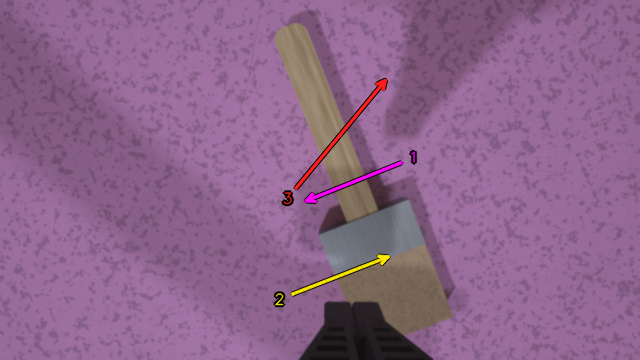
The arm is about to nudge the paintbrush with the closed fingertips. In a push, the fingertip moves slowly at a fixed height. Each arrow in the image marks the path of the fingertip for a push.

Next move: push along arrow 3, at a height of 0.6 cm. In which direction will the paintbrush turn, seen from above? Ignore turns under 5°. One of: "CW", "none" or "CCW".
CW
